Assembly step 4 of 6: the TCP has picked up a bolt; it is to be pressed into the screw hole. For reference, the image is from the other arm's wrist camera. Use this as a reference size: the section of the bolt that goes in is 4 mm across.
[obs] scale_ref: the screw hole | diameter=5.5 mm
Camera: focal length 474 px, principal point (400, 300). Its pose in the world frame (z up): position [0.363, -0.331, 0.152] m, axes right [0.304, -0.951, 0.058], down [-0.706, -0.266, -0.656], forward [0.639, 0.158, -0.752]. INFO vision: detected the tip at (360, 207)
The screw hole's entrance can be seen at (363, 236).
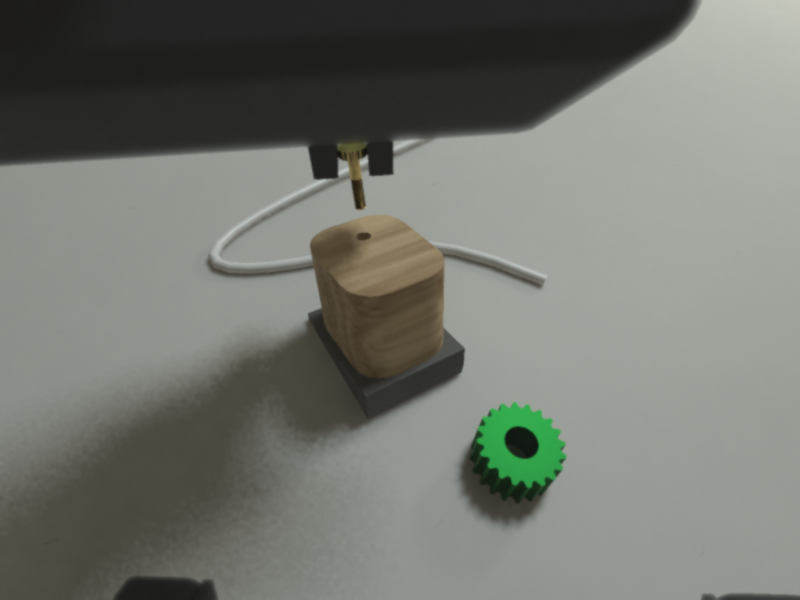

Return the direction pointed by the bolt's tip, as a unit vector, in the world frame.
[-0.12, -0.18, -0.98]
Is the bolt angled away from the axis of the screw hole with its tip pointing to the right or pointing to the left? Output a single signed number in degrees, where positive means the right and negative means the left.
2
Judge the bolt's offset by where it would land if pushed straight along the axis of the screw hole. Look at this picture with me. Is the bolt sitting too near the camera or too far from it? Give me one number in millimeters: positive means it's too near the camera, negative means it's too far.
-3.5 mm
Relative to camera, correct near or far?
Near
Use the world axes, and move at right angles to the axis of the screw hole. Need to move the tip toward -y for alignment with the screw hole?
Yes
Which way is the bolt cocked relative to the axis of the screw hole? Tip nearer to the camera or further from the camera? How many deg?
0°
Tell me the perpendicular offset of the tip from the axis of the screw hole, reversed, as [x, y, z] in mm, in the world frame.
[-3.2, -1.3, 0.6]
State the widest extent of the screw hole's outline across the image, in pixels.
16 px
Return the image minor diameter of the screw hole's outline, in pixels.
8 px
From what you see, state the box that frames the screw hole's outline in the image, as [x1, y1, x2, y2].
[355, 232, 371, 240]
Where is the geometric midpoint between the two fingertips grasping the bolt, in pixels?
(353, 160)
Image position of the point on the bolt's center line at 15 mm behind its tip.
(354, 165)
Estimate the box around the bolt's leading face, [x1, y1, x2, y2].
[354, 204, 366, 210]
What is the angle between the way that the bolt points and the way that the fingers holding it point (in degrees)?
16°
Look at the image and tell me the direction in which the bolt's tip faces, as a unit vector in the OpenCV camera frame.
[0.08, 0.78, 0.63]
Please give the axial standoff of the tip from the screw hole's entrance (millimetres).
9.4 mm
